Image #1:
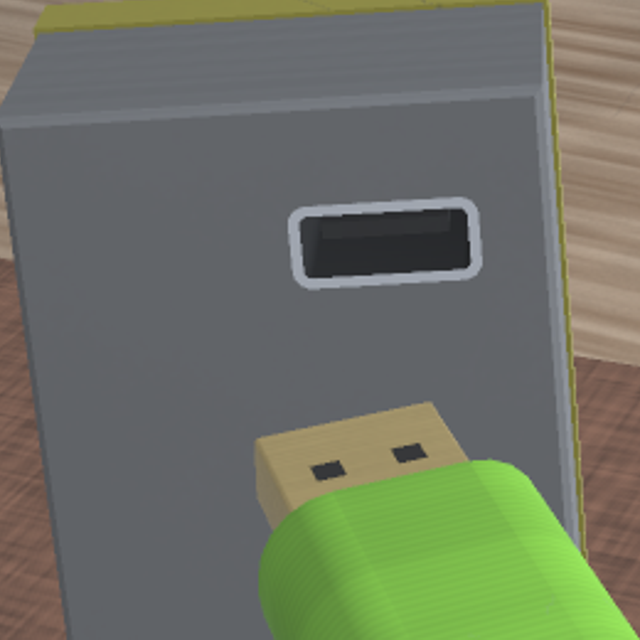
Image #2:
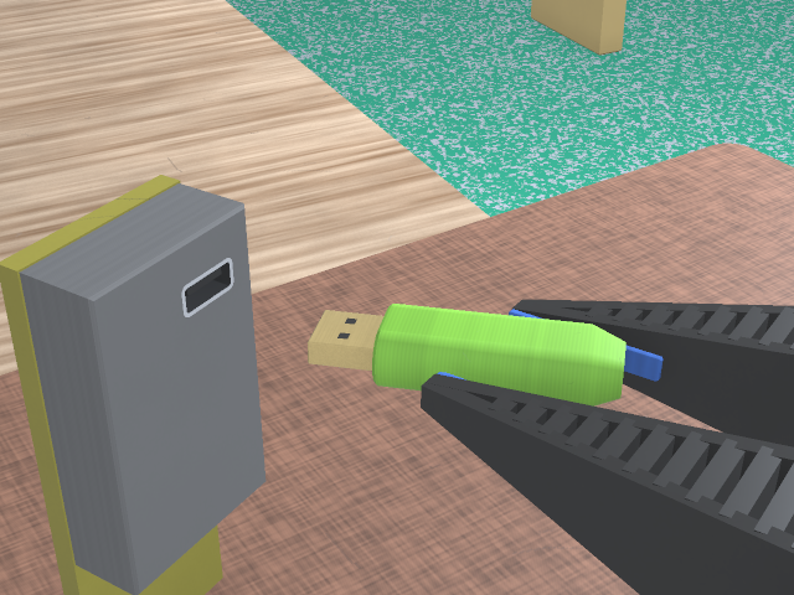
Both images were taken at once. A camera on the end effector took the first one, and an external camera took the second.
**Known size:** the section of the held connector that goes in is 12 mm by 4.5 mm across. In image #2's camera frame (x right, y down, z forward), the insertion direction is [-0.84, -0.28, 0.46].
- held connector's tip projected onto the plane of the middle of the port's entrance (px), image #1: (372, 259)
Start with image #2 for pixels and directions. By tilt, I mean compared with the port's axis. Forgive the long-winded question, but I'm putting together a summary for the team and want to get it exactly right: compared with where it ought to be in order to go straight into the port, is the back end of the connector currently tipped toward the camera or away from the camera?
Away
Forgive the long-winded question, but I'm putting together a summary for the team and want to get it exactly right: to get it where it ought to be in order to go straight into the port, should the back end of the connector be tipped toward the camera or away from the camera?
Toward
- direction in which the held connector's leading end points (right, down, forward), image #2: [-0.98, -0.10, 0.18]
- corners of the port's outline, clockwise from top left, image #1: (298, 217), (466, 206), (471, 268), (304, 279)
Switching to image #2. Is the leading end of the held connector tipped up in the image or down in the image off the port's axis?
down
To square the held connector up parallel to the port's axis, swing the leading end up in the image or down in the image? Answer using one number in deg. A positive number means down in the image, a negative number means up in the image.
-13
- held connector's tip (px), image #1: (344, 448)
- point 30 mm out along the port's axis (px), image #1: (354, 468)
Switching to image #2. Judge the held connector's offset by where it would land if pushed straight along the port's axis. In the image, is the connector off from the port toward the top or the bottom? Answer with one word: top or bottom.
bottom
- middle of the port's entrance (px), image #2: (208, 287)
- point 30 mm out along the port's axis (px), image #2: (340, 334)
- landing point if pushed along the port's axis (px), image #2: (205, 295)
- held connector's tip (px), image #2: (316, 336)
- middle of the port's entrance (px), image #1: (385, 243)
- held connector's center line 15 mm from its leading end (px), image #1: (415, 574)
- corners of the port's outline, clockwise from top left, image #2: (184, 290), (228, 260), (231, 284), (186, 314)
